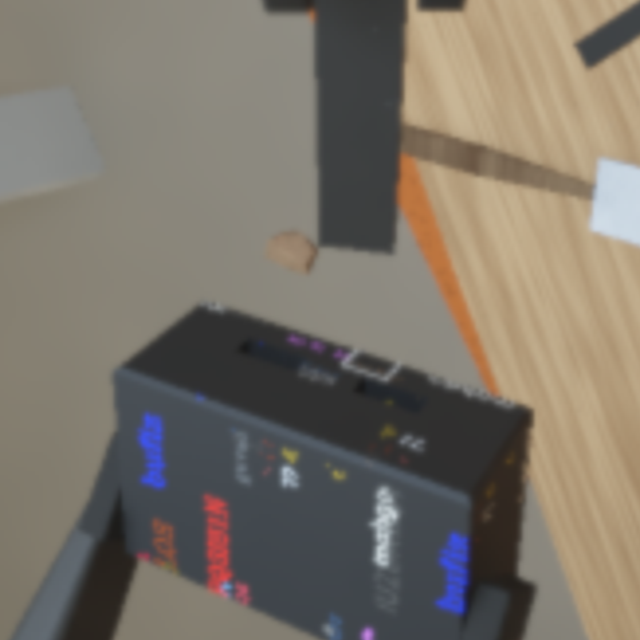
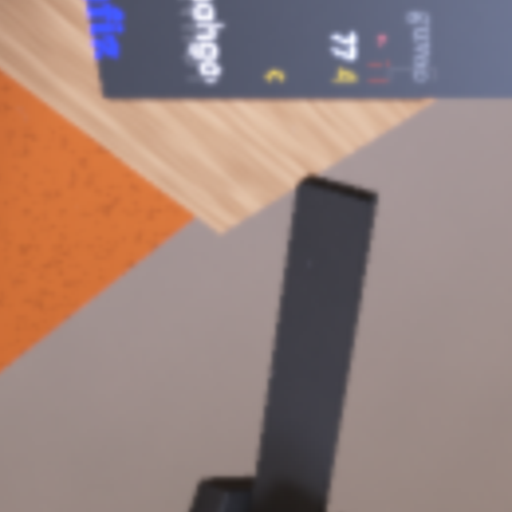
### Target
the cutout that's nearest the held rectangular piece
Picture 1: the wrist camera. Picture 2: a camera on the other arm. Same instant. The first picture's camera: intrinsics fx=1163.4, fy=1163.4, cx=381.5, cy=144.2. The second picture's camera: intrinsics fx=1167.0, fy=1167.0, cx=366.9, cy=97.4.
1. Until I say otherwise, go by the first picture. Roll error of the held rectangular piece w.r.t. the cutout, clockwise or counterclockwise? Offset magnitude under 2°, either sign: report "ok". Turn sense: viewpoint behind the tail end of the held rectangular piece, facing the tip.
Counterclockwise
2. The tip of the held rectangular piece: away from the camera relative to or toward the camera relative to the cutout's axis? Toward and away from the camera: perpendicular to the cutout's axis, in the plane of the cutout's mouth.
Away
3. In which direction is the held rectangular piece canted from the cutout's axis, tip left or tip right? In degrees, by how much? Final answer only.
0°
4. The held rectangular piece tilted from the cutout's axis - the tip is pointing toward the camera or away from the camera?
Away
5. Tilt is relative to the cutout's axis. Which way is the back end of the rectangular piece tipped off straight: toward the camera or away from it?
The back end is tipped toward the camera.
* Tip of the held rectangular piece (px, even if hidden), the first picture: [358, 242]
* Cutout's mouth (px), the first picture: [390, 394]
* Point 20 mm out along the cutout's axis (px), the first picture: [394, 287]
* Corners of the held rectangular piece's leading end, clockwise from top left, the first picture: [325, 230], [393, 238], [391, 254], [322, 246]
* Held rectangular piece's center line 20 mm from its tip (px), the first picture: [359, 149]
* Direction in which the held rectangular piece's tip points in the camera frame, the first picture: [-0.02, 0.71, 0.70]
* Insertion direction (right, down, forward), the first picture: [-0.03, 0.91, 0.41]
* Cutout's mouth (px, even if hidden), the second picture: [284, 33]
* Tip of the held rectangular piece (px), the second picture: [338, 185]
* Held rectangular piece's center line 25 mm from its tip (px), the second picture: [314, 337]
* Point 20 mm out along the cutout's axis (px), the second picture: [292, 152]
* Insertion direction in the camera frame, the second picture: [-0.01, -0.82, -0.57]
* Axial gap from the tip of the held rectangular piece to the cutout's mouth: 26 mm
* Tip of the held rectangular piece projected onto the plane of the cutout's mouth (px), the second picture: [333, 34]
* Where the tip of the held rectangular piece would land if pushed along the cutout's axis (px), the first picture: [354, 382]
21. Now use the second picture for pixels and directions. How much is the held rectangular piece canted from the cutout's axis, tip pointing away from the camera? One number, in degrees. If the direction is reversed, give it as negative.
17
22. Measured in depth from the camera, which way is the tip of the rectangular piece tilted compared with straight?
Away from the camera
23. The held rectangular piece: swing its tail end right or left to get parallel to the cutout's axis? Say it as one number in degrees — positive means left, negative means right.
-10
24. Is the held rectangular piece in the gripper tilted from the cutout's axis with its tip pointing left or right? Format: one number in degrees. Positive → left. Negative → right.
-10
